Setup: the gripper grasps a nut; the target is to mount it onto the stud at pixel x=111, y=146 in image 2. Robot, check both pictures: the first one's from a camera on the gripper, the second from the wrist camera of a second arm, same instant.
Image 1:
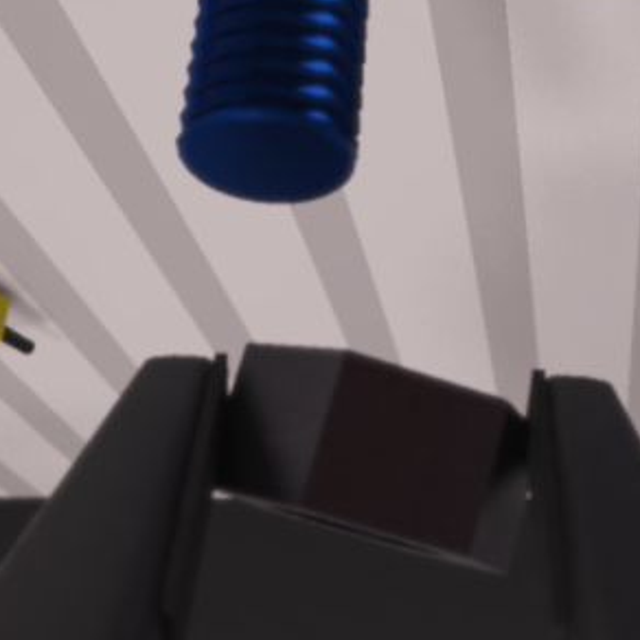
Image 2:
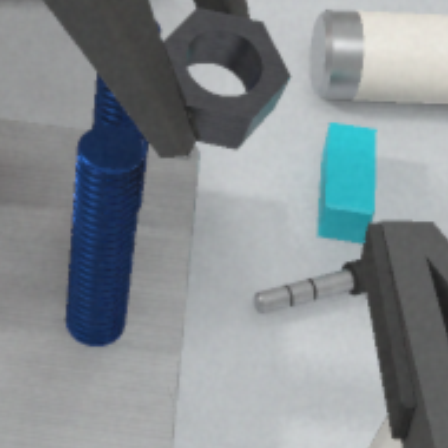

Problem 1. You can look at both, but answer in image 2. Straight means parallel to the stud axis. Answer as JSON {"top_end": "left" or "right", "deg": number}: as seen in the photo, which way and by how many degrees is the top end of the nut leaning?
{"top_end": "right", "deg": 7}
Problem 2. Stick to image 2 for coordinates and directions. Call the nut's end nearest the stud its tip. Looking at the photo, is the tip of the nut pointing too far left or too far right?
It's pointing too far left.
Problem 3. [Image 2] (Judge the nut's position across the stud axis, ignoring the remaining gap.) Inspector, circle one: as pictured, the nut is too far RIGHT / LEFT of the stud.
Right
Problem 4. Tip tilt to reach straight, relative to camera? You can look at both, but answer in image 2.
16° toward the camera.
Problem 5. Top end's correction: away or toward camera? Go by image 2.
away
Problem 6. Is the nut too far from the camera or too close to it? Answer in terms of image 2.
Too far from the camera, by 7 mm.
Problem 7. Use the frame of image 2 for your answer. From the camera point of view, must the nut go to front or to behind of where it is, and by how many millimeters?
To front, 7 mm
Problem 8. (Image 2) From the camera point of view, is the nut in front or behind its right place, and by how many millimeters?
Behind, 7 mm
